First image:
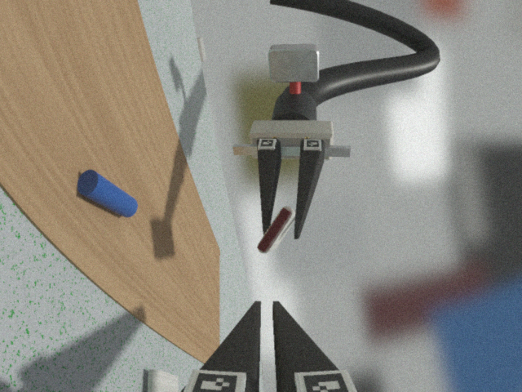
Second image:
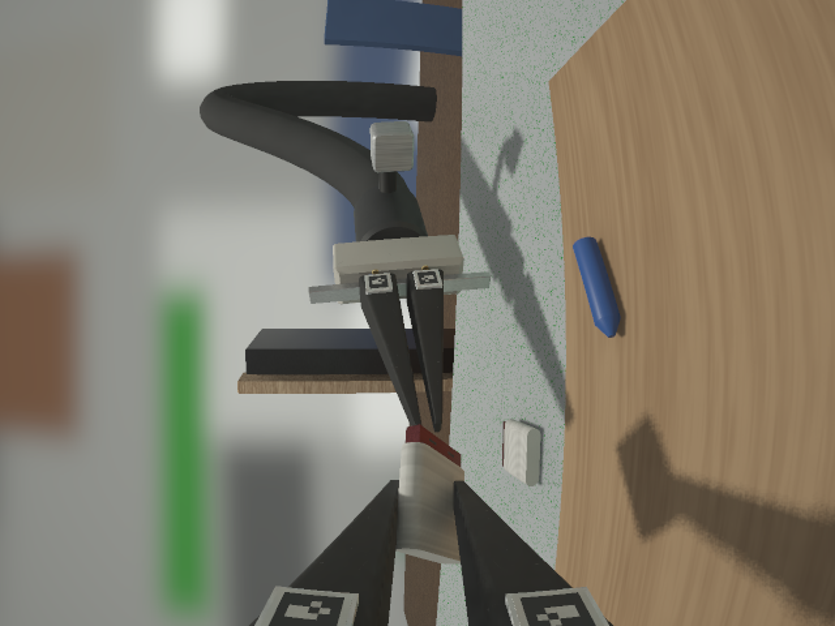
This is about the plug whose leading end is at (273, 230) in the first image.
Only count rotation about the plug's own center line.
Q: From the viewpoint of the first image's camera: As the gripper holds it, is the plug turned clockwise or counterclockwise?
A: Clockwise
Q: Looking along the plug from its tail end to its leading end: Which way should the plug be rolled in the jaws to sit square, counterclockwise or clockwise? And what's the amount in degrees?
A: 31° clockwise
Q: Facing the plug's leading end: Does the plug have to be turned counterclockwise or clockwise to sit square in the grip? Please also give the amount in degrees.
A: 31° counterclockwise
